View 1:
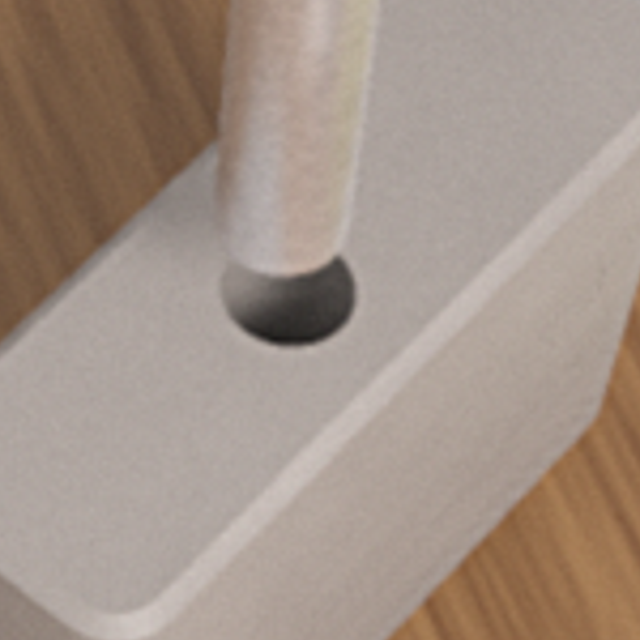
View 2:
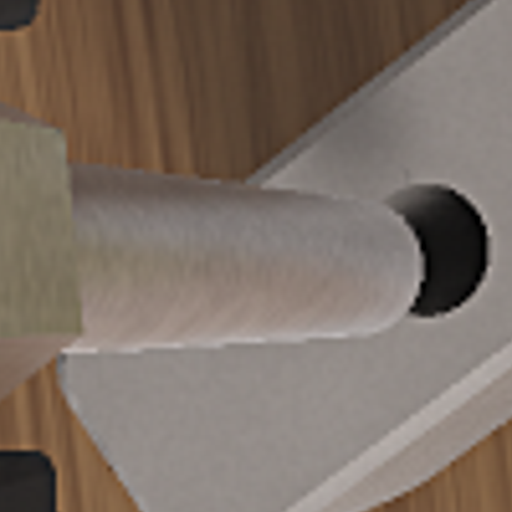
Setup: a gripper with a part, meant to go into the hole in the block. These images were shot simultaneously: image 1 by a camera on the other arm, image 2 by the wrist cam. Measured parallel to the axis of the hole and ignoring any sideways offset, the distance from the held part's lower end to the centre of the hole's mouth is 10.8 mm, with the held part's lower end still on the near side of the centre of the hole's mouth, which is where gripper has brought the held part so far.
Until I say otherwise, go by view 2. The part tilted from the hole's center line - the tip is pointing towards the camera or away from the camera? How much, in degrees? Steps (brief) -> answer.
Tip at (360, 267)
50 mm back along its center line: (56, 257)
If it were straight, that would be at (71, 293)
The difference has a component of 11.5 px away from the camera
At about 17.54 px/mm, that's 11.5 / 17.54 = 0.7 mm
Its back end leans asin(0.7 / 50) = 1° that way, so its tip points towards the camera
=> 1° towards
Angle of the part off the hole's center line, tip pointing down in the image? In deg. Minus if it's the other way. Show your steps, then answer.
Tip at (360, 267)
50 mm back along its center line: (56, 257)
If it were straight, that would be at (71, 293)
The difference has a component of 37.2 px up in the image
At about 19.13 px/mm, that's 37.2 / 19.13 = 1.9 mm
Its back end leans asin(1.9 / 50) = 2° that way, so its tip points down in the image
=> 2
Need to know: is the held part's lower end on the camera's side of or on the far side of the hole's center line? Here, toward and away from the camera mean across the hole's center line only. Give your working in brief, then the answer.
View 2: tip at (360, 267), hole at (424, 250)
View 1: tip at (279, 226), hole at (288, 290)
Let g be the gap along the axis, d the offset away from view 2's camera, and s the offset downward in view 2
s ≈ 1.0 mm
In view 2 it looks 4.9 mm out along the axis: 0.27 g + 0.96 d - 0.01 s = 4.9
In view 1 it looks 4.6 mm out along the axis: 0.57 g - 0.37 d - 0.74 s = 4.6
Solving: g = 10.7 mm, d = 2.1 mm
=> far side
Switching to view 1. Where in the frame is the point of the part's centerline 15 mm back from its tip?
(293, 99)
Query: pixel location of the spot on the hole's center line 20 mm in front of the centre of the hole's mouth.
(313, 136)
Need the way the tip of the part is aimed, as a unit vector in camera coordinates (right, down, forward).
[0.03, 0.56, 0.82]
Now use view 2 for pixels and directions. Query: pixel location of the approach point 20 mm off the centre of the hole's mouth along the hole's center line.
(347, 255)
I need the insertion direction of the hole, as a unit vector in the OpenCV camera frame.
[0.26, -0.03, 0.96]
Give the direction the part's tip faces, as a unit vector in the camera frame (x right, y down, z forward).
[0.28, 0.01, 0.96]
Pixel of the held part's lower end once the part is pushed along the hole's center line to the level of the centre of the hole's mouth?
(401, 263)
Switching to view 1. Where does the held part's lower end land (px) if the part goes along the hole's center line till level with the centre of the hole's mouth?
(267, 306)
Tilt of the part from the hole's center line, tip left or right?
right
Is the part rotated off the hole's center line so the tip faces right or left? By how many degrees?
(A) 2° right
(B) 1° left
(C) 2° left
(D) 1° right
A
